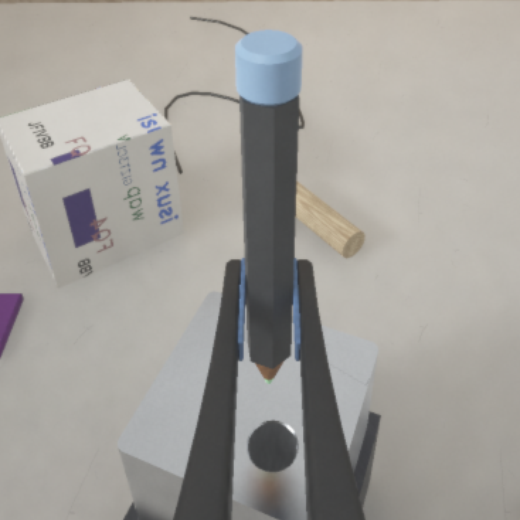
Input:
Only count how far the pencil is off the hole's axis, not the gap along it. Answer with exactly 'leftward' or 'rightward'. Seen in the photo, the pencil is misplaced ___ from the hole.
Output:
leftward

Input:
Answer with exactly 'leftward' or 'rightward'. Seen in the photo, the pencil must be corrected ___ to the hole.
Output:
rightward

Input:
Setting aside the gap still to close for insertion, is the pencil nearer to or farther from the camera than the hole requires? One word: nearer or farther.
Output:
farther
